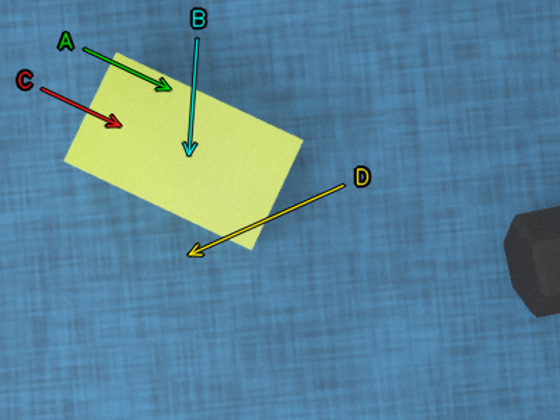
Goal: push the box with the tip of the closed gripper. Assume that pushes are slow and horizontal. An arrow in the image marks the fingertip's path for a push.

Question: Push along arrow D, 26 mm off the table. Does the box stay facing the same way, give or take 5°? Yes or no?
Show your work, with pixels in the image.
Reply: The push goes from [343, 185] to [189, 254].
In the image, it goes mostly left.
The center of mass is at [186, 154].
The push's line passes below the center of mass.
Pushing left, below the center of mass, turns it clockwise.
Answer: No
